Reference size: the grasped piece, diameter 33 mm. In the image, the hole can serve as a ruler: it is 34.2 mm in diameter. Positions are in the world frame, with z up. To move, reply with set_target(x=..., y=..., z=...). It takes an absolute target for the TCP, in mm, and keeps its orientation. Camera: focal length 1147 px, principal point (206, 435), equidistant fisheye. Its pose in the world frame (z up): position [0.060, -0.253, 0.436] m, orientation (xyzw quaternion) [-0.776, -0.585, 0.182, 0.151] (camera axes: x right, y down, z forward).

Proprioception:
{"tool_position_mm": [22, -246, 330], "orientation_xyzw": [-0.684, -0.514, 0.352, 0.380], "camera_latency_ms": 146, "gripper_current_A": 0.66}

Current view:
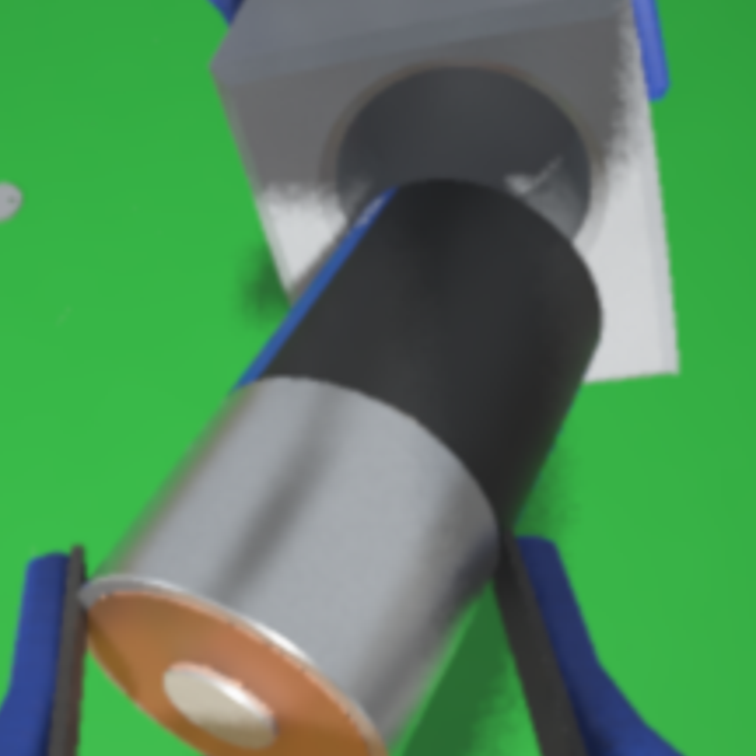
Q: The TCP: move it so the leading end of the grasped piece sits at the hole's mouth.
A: set_target(x=6, y=-241, z=328)
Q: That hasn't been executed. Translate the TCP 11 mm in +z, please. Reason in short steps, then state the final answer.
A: Now at [22, -246, 330]
Move by [0, 0, 11]
x: 22 + 0 = 22
y: -246 + 0 = -246
z: 330 + 11 = 341
So: set_target(x=22, y=-246, z=341)
